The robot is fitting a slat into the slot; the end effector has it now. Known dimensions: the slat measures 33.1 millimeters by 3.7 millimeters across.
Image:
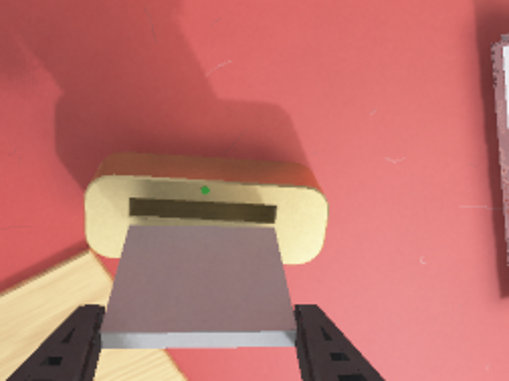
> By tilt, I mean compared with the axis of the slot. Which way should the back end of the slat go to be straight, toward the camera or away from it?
Toward the camera, by 4°.
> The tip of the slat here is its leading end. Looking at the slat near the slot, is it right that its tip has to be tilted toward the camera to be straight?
No
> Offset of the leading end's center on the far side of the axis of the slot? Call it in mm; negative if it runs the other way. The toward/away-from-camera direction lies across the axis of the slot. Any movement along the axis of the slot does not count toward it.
4
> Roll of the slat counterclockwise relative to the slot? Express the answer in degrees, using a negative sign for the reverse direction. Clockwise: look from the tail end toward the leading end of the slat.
2
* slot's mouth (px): (203, 210)
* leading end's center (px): (202, 232)
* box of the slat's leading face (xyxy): [129, 224, 274, 240]
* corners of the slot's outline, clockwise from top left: (129, 198), (276, 205), (274, 223), (129, 216)
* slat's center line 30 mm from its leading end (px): (200, 320)
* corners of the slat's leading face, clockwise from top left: (129, 224), (274, 226), (273, 240), (129, 238)
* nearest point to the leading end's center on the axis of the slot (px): (203, 217)
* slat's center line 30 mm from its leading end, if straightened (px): (201, 310)
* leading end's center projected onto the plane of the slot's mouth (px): (203, 225)
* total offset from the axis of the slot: 4 mm
